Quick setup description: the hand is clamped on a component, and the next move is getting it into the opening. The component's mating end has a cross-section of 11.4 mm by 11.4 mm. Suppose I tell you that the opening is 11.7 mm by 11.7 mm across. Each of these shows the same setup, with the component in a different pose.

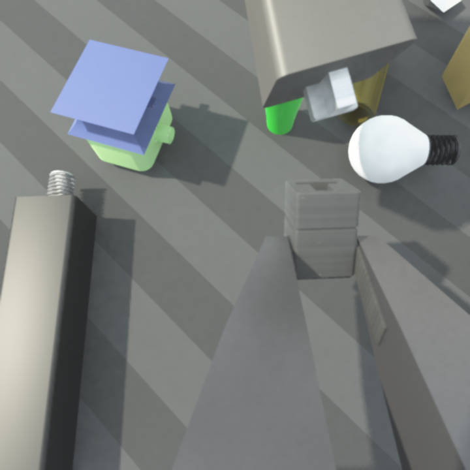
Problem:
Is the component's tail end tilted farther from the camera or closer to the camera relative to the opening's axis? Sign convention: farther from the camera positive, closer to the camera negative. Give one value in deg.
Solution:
10

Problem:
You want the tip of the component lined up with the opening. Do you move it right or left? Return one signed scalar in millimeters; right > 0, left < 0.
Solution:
-4

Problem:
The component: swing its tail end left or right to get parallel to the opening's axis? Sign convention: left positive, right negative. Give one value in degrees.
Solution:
-18

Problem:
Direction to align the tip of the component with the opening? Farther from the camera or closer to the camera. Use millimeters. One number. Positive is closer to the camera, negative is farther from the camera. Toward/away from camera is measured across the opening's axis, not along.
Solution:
-2

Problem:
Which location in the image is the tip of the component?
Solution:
x=339, y=111

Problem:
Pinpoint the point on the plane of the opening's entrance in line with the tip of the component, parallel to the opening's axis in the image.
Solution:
x=334, y=186

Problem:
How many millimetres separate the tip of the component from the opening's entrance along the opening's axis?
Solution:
19 mm

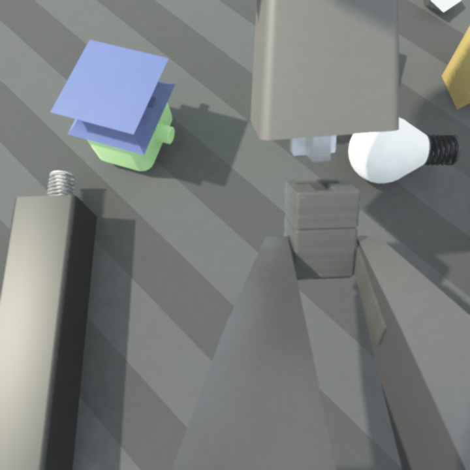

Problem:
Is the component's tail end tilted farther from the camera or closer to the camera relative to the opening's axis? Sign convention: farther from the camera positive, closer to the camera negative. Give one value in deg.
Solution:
-7

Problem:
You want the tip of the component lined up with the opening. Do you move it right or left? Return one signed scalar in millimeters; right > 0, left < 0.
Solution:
2

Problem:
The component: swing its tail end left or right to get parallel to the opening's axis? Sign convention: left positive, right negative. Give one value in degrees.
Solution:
-1

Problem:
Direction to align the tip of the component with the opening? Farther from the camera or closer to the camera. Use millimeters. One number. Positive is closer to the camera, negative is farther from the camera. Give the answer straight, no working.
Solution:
-1

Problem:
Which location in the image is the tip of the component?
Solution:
x=316, y=156

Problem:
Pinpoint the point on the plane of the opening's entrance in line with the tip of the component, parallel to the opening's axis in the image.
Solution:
x=314, y=185

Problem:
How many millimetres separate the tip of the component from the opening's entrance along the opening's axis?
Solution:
8 mm

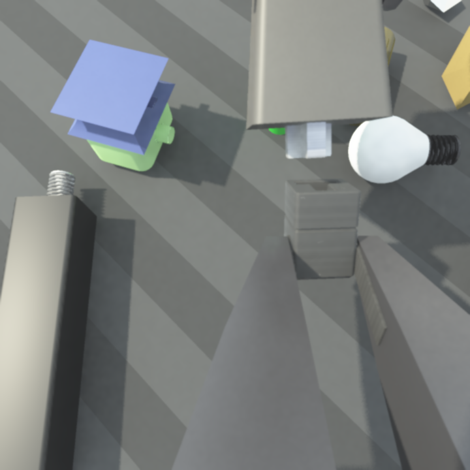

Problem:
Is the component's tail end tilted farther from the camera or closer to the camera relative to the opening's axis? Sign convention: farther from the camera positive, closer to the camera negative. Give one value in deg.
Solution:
6

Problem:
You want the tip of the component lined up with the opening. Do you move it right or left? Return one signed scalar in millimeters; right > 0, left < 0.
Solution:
3

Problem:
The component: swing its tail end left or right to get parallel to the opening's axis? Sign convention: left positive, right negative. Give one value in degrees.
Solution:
-3

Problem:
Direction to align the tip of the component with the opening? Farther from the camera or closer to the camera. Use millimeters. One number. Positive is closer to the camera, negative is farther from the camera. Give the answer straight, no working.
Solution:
-2

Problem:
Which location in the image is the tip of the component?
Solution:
x=311, y=157

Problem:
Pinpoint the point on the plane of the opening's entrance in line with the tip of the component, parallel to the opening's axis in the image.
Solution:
x=310, y=186

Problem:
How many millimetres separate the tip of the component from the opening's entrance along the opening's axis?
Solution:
8 mm

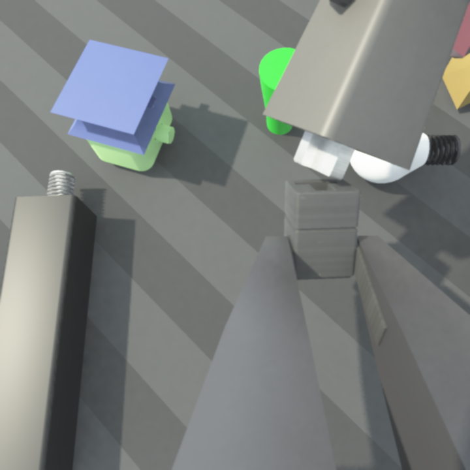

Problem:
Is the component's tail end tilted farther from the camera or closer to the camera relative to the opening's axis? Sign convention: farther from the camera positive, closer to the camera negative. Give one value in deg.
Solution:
7

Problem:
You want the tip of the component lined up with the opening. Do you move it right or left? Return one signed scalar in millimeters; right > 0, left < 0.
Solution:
0

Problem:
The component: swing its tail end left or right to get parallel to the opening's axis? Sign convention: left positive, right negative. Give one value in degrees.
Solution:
20

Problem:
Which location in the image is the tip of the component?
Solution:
x=321, y=172

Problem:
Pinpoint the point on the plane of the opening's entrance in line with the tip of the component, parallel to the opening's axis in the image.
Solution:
x=320, y=185

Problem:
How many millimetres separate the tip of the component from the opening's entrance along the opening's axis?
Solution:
3 mm
